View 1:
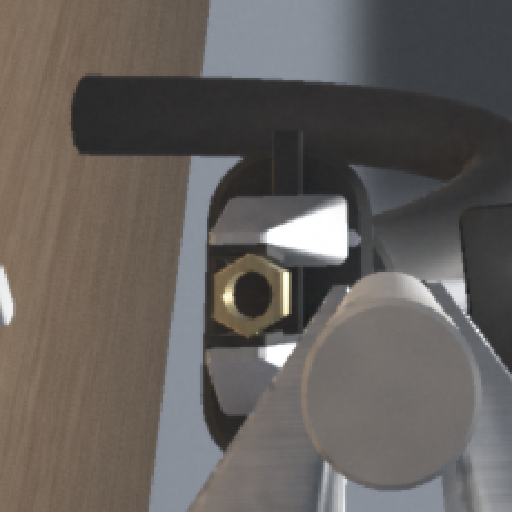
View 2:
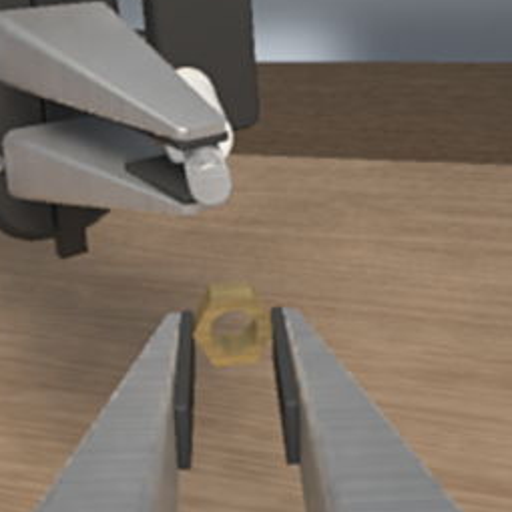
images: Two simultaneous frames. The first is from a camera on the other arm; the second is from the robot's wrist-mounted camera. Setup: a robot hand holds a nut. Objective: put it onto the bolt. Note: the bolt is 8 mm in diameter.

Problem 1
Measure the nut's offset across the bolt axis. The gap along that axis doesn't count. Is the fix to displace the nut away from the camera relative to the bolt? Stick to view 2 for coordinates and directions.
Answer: No
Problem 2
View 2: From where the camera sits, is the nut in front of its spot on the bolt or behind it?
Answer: behind
